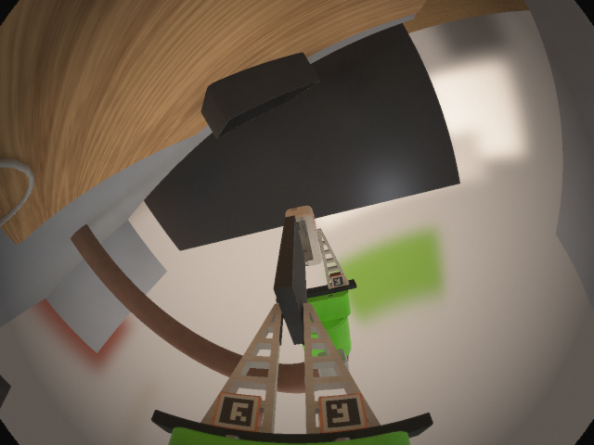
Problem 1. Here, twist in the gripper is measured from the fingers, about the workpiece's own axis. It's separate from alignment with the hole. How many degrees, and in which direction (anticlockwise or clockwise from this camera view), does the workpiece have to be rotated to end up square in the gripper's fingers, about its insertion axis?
11°, clockwise

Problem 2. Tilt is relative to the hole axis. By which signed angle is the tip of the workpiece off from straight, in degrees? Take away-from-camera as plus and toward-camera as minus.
+2°

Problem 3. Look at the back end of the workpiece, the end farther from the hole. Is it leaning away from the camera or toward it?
Toward it

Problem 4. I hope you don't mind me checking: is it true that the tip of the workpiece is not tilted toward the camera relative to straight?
Yes

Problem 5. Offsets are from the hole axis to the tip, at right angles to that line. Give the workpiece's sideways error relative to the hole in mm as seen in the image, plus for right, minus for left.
-9.3 mm

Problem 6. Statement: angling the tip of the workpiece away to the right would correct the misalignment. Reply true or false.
false

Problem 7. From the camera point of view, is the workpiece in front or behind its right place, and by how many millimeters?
In front, 9.4 mm

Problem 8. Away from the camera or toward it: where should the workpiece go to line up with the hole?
Away from it
